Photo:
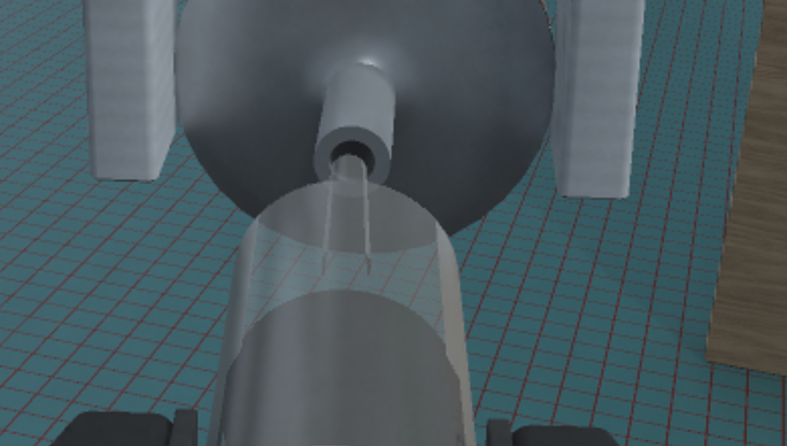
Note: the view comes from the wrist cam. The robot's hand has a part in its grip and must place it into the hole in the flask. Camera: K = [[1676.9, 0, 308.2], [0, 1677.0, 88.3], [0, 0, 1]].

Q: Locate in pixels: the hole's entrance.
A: [352, 161]

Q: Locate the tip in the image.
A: [348, 170]

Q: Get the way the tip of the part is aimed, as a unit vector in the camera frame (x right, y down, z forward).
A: [0.03, -0.38, 0.92]

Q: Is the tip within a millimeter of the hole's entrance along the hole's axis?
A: no

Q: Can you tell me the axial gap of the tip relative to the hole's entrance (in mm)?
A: 11.2 mm

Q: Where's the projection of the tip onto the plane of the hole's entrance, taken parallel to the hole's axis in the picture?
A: [353, 132]

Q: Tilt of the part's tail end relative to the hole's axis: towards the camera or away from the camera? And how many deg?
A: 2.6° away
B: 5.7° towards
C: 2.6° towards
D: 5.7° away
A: A

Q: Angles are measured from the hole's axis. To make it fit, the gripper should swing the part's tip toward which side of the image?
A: Right

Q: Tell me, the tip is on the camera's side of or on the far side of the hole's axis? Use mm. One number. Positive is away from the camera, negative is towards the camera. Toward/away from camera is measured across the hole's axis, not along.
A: -3.6

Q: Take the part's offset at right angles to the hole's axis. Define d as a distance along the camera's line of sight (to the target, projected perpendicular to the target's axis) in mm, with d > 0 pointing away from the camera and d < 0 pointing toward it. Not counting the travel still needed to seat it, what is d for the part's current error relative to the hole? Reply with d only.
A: -3.6
